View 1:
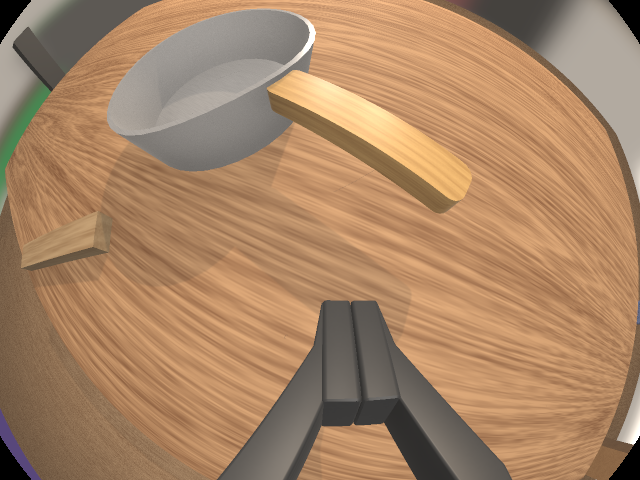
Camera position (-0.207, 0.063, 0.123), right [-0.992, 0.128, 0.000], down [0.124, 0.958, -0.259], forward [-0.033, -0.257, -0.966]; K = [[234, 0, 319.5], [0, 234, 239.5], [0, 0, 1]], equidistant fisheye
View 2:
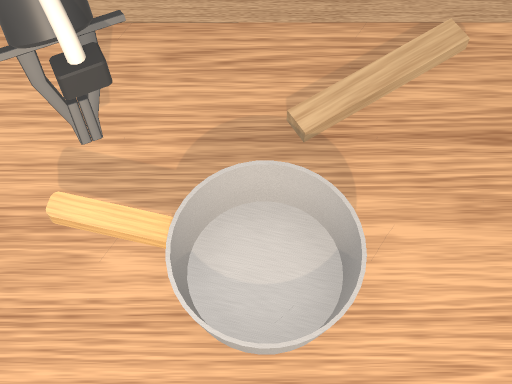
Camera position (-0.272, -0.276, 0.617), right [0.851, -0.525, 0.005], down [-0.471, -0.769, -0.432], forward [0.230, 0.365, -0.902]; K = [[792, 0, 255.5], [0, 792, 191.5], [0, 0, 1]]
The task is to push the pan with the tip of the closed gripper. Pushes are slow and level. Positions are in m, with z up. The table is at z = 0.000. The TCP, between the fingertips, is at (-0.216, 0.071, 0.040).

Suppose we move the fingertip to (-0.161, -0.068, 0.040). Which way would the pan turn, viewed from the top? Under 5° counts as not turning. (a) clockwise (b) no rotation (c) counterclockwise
b

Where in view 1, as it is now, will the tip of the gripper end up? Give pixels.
(218, 81)

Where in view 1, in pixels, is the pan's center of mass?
(219, 87)

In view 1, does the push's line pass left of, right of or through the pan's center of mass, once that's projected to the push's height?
Through it

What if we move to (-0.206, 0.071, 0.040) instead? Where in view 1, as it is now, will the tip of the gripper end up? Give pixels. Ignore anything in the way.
(320, 323)

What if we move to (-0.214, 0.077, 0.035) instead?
(341, 333)

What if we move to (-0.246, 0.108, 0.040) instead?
(432, 393)

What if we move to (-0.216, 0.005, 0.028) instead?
(322, 169)

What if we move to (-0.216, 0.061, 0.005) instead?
(335, 293)
